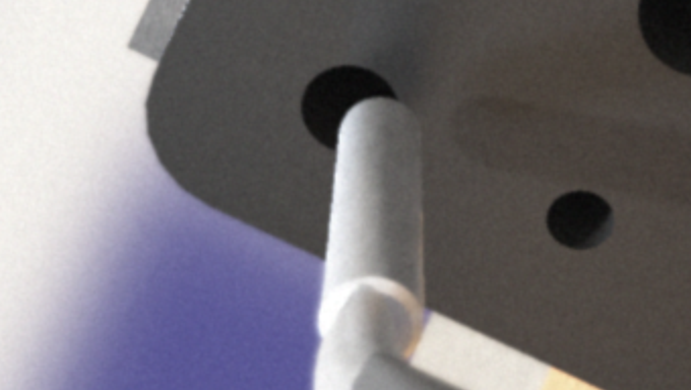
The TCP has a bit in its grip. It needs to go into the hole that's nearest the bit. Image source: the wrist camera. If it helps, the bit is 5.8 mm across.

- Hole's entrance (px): [349, 109]
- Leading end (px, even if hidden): [380, 133]
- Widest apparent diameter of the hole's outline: 99 px
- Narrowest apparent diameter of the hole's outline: 88 px
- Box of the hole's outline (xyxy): [300, 65, 399, 153]
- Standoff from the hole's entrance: 4 mm
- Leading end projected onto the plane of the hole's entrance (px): [385, 106]
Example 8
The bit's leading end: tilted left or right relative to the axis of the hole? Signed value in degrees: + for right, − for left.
-3
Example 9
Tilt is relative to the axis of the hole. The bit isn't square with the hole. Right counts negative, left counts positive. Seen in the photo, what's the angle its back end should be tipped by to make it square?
3°
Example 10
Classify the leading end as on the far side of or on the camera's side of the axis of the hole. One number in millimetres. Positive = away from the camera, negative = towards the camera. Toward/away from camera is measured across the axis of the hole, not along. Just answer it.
-1
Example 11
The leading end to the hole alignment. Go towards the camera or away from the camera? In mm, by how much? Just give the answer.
Away, 1 mm
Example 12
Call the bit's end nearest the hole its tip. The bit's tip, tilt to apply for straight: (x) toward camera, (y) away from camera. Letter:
x
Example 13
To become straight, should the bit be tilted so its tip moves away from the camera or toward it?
It should be tilted so its tip moves toward the camera.
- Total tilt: 9°
